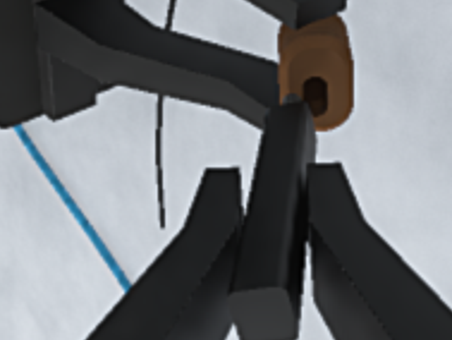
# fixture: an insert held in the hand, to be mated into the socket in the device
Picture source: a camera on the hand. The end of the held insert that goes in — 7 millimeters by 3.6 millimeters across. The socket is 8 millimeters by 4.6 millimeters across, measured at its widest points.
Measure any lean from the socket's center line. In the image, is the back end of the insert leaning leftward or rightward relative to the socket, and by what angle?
Leftward, 5°

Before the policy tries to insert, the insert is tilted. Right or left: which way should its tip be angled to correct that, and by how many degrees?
Left, 5 degrees

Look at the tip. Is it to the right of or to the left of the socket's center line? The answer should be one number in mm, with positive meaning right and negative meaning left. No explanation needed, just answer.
-4.0

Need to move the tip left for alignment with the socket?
no

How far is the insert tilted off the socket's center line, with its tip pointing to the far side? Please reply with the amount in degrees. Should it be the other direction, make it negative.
+1

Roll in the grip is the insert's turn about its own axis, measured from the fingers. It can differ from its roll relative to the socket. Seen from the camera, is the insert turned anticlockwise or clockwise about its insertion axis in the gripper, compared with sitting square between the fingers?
Anticlockwise

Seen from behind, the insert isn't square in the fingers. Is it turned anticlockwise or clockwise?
anticlockwise

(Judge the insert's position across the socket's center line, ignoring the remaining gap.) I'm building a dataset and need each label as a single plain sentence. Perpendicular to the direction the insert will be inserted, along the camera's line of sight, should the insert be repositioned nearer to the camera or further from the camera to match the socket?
It should be repositioned nearer to the camera.

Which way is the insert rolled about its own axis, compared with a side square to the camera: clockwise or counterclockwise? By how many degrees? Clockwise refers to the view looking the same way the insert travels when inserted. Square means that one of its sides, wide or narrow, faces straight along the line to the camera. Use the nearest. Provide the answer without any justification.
20° counterclockwise
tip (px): [294, 109]
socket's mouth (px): [315, 96]
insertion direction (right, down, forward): [-0.02, -0.52, 0.86]
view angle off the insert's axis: 26°
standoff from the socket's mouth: 0.4 mm
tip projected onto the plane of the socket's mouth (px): [294, 109]
